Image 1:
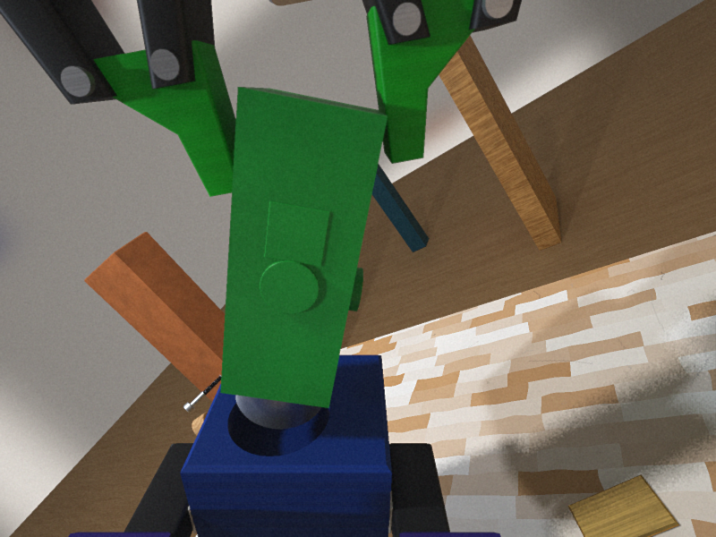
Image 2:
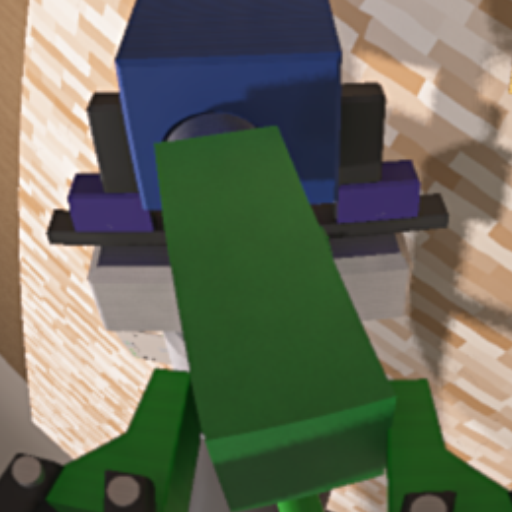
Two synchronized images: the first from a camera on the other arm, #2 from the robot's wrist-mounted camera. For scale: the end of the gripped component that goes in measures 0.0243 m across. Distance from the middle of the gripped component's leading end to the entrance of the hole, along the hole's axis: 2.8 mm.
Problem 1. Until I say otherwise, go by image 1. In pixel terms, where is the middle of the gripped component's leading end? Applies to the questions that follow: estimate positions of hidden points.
(280, 396)
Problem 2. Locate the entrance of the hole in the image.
(279, 413)
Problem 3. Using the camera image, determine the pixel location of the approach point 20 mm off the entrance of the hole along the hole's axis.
(273, 354)
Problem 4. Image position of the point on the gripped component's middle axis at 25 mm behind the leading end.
(290, 321)
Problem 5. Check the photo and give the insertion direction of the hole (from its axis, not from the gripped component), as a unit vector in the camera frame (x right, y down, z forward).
[0.00, 0.90, 0.43]
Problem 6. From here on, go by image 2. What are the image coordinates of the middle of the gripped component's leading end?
(213, 154)
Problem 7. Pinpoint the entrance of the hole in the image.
(216, 158)
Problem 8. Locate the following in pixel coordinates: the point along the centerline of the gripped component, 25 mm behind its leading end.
(232, 228)
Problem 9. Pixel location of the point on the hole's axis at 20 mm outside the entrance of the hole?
(214, 217)
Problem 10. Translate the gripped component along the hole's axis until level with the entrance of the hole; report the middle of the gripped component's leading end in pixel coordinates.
(214, 147)
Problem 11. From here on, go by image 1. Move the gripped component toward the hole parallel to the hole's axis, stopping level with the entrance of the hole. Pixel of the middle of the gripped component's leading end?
(281, 404)
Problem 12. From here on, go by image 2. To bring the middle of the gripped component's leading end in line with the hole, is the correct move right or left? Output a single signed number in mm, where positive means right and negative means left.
1
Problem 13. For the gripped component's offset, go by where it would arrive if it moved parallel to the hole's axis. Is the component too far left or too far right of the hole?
left
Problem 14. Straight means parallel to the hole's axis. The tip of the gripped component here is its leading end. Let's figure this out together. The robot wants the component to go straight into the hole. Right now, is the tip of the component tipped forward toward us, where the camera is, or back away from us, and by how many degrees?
Back away from us, 3 degrees.
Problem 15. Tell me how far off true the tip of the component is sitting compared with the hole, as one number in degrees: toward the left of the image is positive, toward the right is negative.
10°
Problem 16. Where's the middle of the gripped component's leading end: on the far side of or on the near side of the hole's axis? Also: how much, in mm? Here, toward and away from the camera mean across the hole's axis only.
3 mm to the near side
